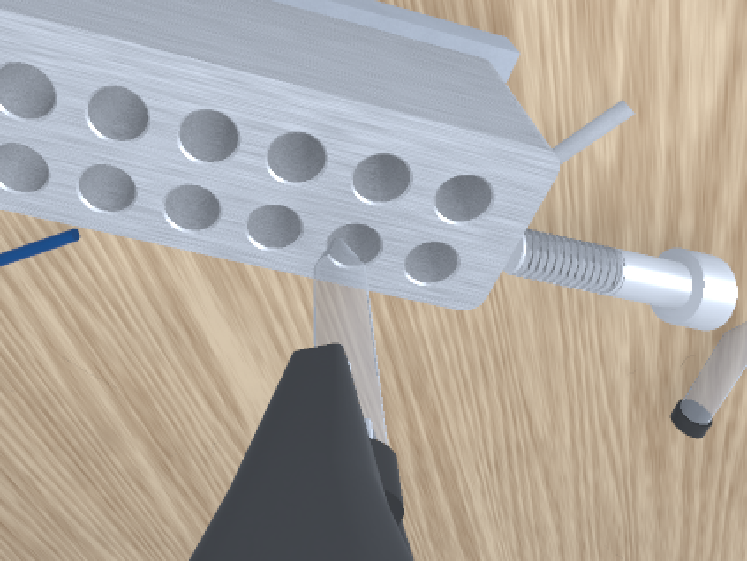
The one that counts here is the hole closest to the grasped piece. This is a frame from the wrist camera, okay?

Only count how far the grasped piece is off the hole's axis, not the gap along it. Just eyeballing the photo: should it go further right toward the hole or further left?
It should go further right.

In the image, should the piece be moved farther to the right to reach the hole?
Yes

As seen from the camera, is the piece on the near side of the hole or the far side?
near
